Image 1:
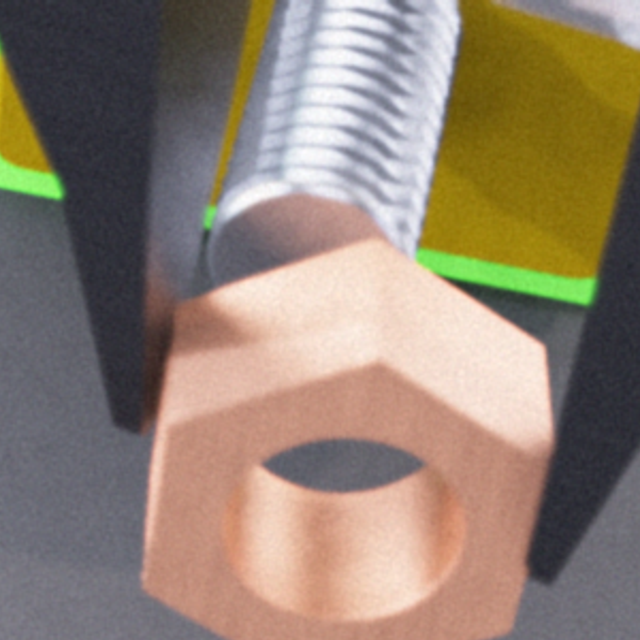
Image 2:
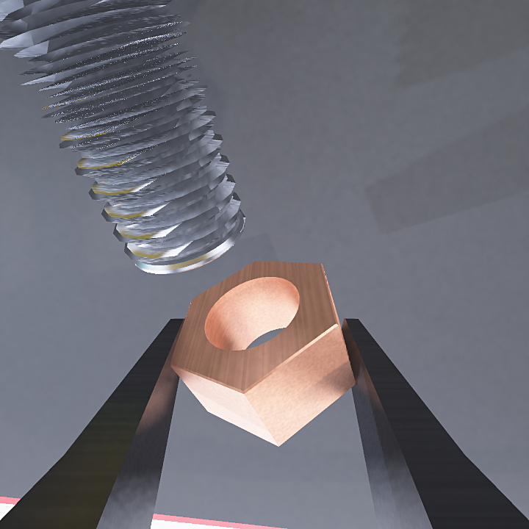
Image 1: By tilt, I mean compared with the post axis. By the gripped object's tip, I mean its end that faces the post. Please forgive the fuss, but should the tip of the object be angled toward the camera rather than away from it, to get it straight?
Yes
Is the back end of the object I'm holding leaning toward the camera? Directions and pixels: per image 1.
Yes.
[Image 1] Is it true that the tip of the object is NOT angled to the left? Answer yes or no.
no
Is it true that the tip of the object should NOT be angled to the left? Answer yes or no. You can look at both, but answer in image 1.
yes
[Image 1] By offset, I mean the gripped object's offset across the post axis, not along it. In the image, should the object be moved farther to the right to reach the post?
No
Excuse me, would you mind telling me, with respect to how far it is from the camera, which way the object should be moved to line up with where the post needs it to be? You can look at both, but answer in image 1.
Farther from the camera
